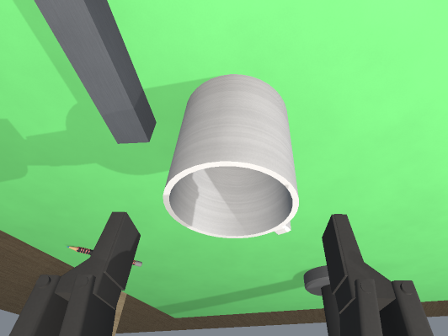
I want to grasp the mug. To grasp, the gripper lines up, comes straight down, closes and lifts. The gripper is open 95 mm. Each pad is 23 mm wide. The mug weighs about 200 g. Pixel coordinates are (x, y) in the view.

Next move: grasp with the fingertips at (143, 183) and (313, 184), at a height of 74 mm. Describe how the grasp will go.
It's held firmly, and lifts cleanly.
